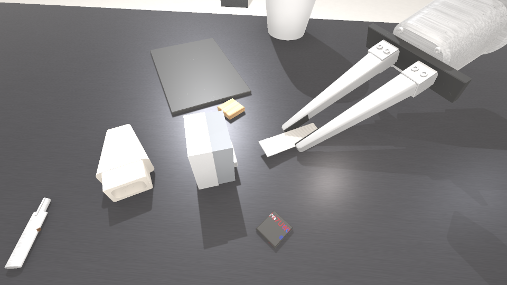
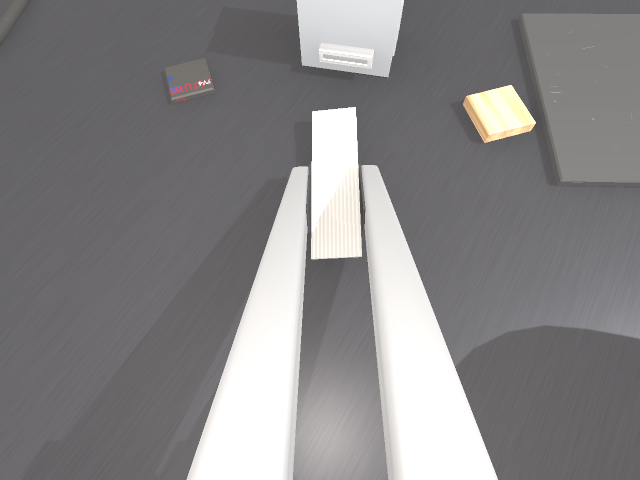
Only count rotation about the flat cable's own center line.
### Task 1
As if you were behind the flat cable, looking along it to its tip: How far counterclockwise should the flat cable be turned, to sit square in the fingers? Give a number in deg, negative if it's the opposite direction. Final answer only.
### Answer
-6
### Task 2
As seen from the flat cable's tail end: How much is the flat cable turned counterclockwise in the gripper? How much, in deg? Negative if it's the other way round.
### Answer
6
